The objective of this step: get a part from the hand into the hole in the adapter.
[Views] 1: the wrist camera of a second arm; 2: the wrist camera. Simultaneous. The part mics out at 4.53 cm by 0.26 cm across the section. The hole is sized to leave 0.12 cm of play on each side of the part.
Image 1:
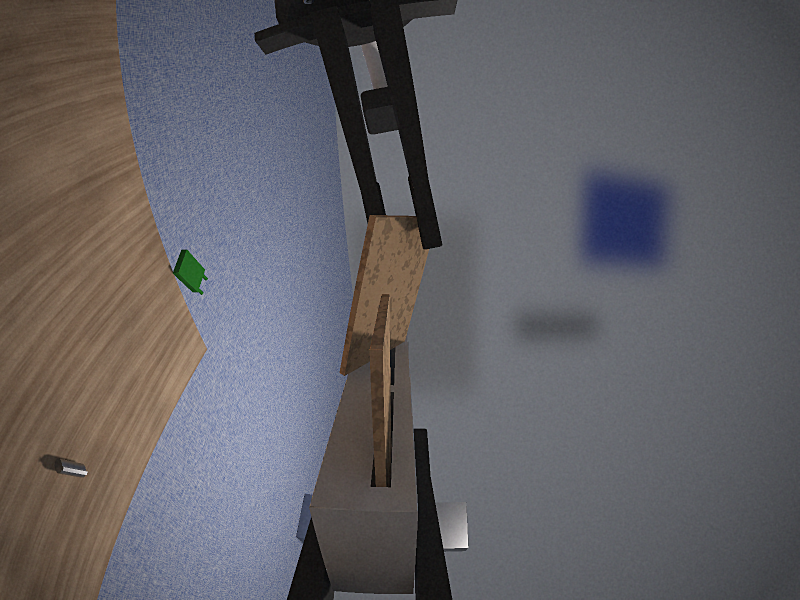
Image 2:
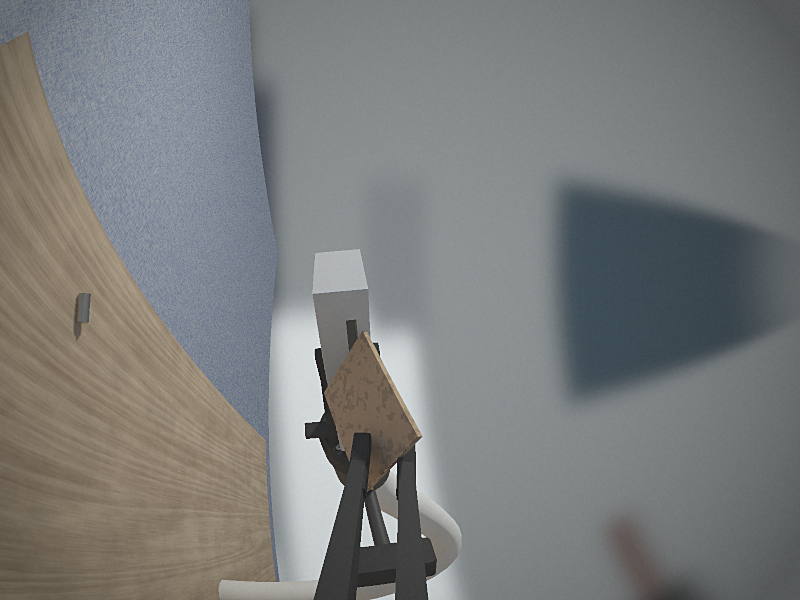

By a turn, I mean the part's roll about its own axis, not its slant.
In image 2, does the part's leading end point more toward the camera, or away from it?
Away
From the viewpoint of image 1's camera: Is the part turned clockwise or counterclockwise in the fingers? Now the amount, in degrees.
34.2° clockwise
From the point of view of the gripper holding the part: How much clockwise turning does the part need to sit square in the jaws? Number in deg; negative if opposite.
-34.2
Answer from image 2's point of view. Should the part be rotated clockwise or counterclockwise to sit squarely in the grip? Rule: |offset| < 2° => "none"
Counterclockwise
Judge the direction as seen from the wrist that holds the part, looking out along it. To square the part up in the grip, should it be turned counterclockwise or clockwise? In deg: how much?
34.2° counterclockwise
